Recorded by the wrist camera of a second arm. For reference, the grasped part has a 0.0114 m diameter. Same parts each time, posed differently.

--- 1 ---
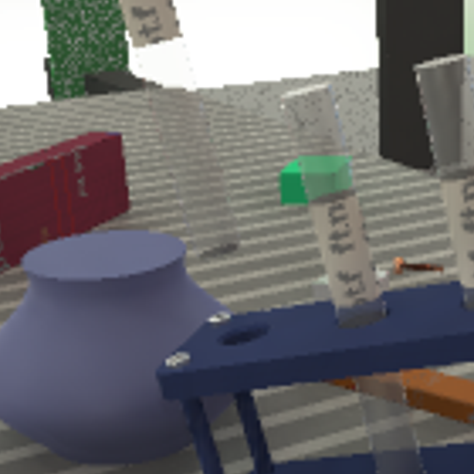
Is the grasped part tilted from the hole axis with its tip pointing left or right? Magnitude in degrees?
0°
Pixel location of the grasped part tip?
[219, 251]
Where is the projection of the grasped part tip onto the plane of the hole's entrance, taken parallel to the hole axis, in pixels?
[243, 334]

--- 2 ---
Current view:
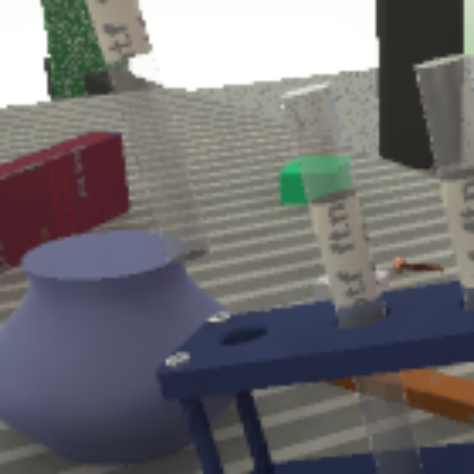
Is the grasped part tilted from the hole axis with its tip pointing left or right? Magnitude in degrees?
0°
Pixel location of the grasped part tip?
[190, 255]
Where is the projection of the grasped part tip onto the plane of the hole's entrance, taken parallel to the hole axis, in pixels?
[212, 328]

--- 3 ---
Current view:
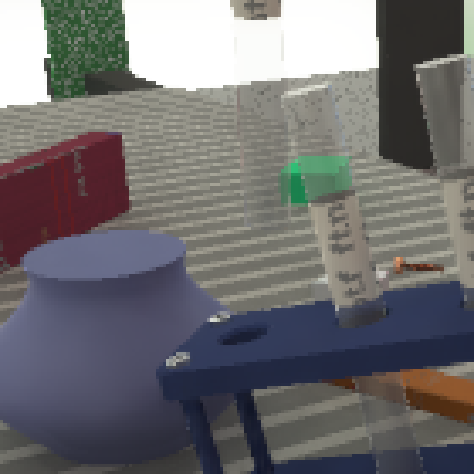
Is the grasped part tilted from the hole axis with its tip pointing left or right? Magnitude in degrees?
left, 12°
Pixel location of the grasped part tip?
[268, 224]
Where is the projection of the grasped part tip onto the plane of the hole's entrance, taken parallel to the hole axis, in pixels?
[292, 313]

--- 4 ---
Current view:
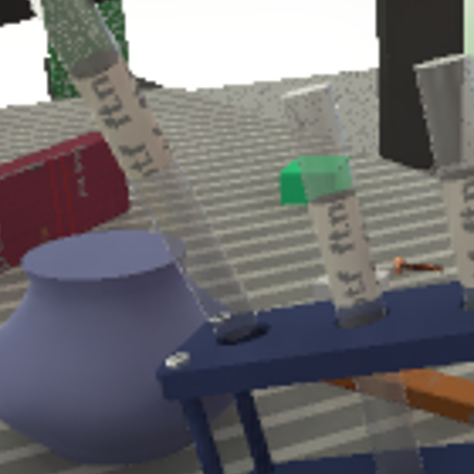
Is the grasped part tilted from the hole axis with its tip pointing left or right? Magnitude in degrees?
right, 10°
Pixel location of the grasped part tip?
[237, 325]
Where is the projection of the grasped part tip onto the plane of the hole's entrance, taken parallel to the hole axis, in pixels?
[239, 333]

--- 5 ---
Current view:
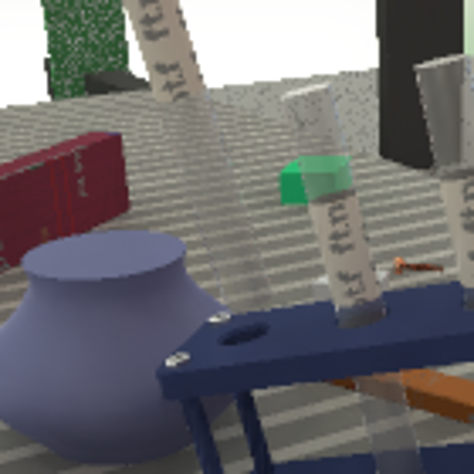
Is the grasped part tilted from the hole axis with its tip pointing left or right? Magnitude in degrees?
right, 2°
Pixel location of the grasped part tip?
[250, 302]
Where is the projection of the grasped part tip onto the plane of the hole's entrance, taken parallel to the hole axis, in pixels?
[261, 341]
